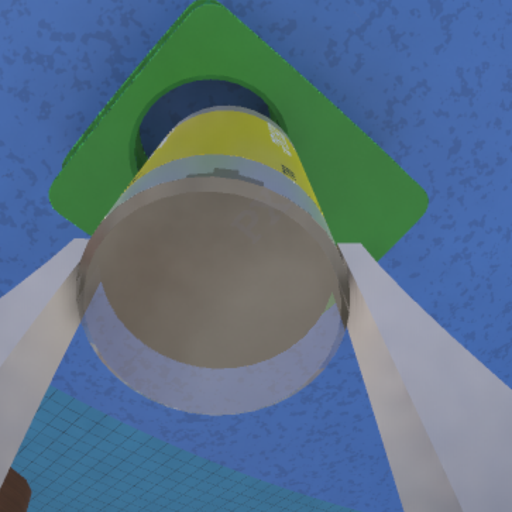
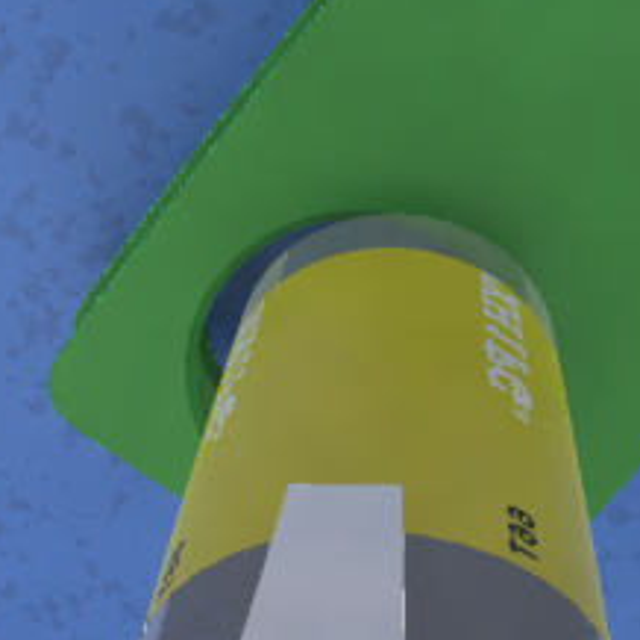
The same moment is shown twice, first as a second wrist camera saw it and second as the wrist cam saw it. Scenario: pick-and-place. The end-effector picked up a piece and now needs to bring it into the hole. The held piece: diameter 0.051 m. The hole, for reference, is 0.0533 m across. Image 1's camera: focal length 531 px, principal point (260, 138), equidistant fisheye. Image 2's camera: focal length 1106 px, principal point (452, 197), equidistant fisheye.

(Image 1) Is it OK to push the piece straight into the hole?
Not yet. Swing the piece's rear end 6 degrees right and 9 degrees farther from the camera, pivoting on its leading end. Move the piece 4 mm left and 8 mm closer to the camera. Then slide it straight in.
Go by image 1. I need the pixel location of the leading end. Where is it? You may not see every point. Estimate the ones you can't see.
(227, 177)
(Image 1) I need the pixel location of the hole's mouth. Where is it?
(210, 154)
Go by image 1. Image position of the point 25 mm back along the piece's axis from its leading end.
(224, 199)
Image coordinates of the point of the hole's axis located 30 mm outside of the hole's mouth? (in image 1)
(216, 190)
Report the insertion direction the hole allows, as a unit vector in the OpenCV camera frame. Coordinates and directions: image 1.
[-0.15, -0.33, 0.93]
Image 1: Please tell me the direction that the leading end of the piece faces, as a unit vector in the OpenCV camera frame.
[-0.03, -0.19, 0.98]
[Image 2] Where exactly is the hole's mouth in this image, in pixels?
(355, 375)
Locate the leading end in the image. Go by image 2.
(396, 354)
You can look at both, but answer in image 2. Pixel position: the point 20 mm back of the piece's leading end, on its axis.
(392, 423)
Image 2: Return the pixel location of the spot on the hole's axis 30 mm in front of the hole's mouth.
(370, 459)
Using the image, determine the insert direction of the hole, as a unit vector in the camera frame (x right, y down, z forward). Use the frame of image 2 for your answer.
[-0.15, -0.25, 0.96]
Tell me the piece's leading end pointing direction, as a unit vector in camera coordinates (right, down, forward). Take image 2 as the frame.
[-0.01, -0.38, 0.93]
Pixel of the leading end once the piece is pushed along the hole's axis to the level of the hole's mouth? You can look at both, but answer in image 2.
(393, 342)
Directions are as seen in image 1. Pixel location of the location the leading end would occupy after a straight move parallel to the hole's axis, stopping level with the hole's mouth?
(225, 171)
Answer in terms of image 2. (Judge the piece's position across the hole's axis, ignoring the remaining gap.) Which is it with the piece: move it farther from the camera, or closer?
Move it farther from the camera, 4 mm.
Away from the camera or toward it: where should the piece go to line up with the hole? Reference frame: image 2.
Away from it
